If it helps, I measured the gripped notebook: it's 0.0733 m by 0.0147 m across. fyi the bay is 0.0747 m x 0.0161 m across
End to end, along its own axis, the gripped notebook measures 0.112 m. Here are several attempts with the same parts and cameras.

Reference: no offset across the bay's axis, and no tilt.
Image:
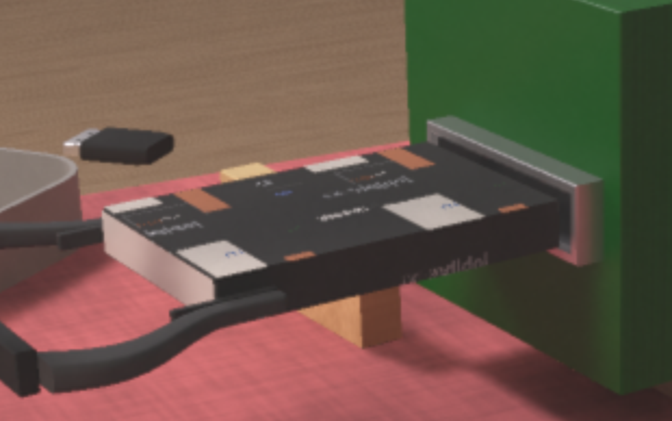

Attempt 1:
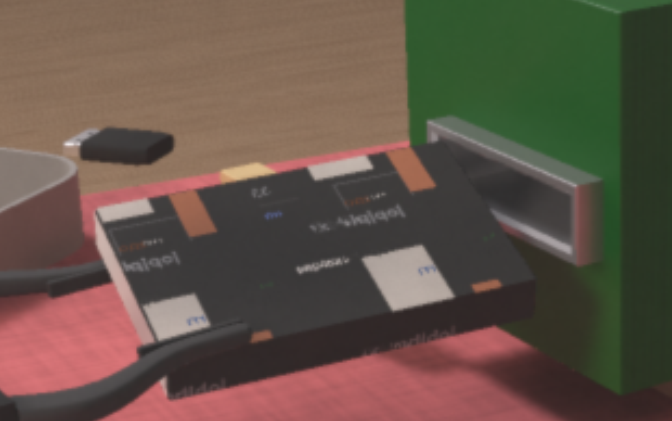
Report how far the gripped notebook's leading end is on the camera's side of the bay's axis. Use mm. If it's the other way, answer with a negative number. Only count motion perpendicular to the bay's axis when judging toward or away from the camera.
0.3
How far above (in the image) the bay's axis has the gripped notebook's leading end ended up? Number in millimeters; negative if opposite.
-9.7
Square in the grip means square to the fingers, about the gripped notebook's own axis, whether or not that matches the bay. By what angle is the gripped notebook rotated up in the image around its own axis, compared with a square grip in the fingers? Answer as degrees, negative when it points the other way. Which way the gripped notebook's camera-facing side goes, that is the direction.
-18
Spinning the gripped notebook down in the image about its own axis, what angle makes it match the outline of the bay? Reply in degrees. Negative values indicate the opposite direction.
-18
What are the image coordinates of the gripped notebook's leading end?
(488, 225)
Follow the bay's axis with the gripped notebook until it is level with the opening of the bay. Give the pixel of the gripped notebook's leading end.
(506, 221)
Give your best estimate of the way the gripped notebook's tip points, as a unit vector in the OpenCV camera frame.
[0.91, -0.22, 0.35]

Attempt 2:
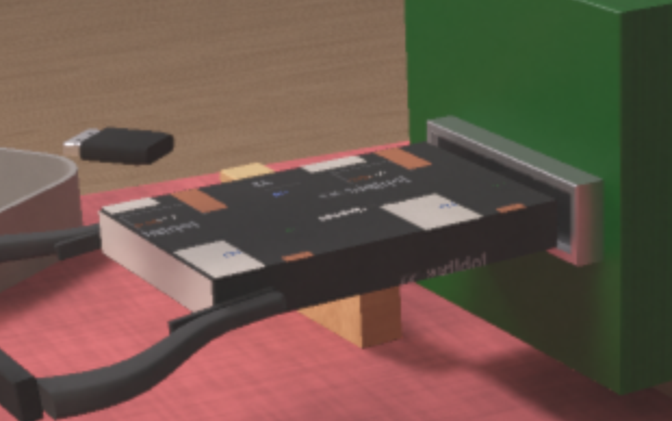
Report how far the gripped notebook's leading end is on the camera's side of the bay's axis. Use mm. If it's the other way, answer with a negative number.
0.4
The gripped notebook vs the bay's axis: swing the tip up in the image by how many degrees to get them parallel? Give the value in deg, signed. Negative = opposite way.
0
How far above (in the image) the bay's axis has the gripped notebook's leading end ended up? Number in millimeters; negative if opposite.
0.2
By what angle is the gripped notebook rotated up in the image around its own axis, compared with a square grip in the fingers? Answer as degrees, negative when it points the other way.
0
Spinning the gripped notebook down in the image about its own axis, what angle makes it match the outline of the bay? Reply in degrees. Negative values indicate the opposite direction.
0
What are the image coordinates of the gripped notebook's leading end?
(490, 191)
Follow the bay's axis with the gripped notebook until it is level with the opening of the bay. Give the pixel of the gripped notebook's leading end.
(499, 190)
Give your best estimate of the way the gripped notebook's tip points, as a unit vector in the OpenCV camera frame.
[0.82, -0.23, 0.52]
